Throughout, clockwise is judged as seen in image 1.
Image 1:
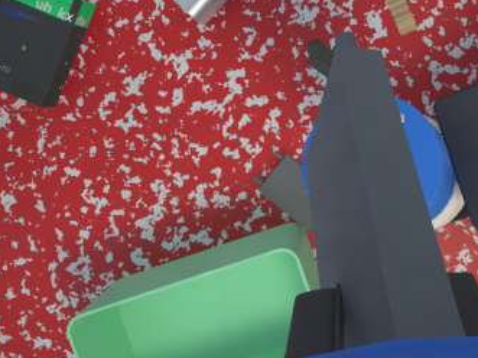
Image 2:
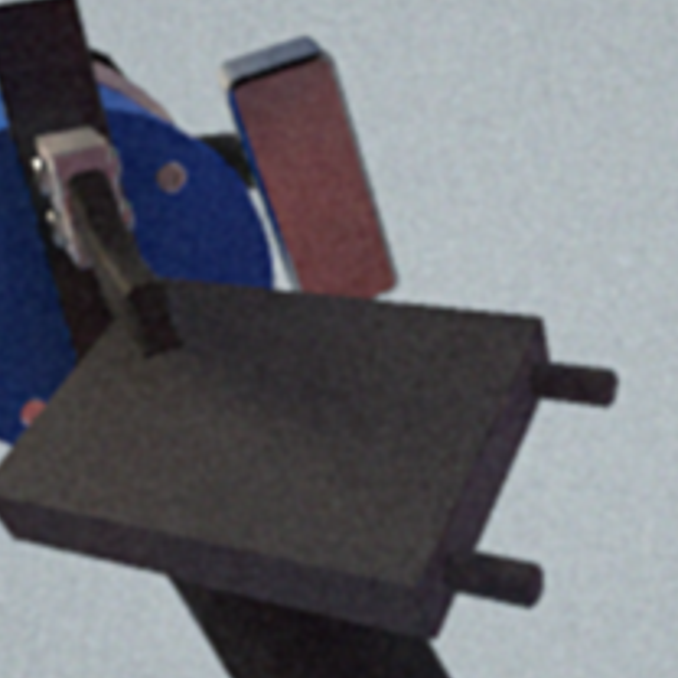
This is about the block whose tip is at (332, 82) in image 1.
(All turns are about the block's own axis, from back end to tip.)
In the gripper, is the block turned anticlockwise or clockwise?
Clockwise
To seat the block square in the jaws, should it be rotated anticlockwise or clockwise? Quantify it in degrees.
19° anticlockwise
